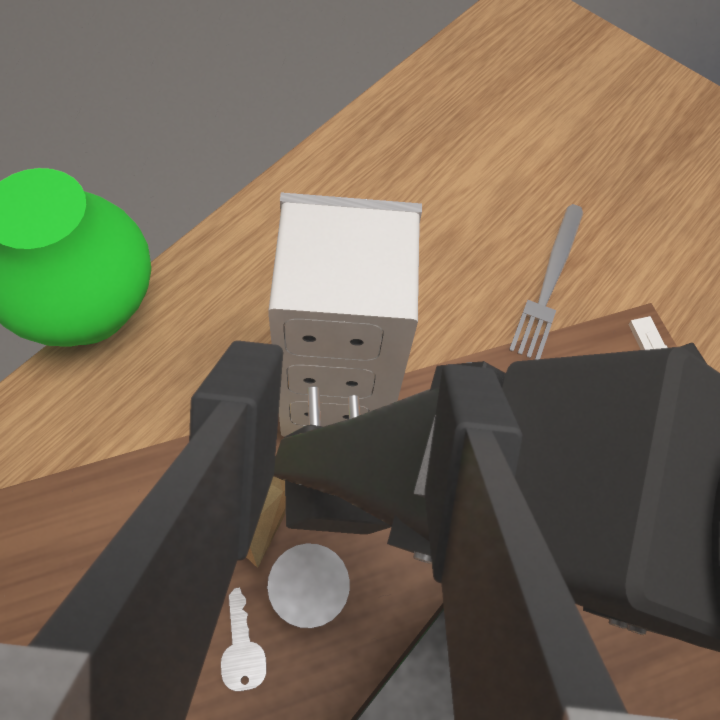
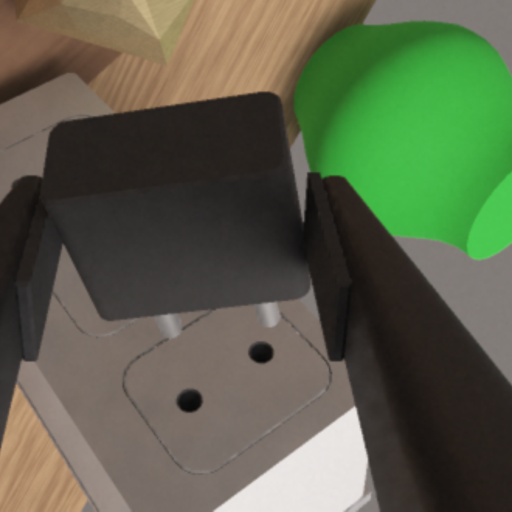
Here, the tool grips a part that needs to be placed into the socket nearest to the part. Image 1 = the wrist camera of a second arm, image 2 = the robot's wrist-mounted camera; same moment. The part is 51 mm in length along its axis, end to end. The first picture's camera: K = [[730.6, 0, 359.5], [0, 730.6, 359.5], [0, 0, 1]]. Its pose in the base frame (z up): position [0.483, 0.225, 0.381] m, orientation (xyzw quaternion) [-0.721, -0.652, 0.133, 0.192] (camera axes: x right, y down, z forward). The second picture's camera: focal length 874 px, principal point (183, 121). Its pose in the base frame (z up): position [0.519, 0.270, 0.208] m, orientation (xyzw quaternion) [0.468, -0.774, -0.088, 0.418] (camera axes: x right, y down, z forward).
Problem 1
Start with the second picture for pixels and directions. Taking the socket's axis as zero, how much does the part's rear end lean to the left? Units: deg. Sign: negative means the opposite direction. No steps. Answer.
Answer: 7.3
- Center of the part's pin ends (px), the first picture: (333, 392)
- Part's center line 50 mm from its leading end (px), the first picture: (341, 523)

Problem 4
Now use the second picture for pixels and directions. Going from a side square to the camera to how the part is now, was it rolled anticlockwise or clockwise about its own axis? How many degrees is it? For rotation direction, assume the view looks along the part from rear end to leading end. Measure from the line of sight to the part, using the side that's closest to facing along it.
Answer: Clockwise, 13.9°
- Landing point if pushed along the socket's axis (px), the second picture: (225, 388)
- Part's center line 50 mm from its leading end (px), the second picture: (163, 149)

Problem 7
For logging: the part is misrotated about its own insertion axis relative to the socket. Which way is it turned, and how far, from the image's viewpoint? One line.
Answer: clockwise 34.8 degrees
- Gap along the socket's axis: 24 mm
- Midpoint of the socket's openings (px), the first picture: (333, 340)
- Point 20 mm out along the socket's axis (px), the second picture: (221, 322)
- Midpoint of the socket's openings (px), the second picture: (226, 376)
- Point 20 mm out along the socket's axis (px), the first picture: (329, 385)
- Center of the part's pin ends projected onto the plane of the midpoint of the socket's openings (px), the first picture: (337, 338)
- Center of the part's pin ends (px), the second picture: (220, 324)

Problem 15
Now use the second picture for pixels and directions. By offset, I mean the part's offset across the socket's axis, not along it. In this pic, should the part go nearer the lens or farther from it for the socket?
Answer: Farther

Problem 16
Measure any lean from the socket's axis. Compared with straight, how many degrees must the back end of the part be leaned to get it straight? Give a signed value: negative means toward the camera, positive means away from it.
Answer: +1.5°

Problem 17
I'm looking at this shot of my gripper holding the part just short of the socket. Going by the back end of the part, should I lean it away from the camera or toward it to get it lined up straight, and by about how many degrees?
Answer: Away from the camera, 1.5°

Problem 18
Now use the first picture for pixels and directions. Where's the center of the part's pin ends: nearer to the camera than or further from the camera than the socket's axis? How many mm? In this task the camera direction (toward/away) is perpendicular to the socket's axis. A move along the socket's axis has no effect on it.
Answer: Nearer, 2 mm

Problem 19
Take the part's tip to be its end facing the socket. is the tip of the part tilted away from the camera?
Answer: no

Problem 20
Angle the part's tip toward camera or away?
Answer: away
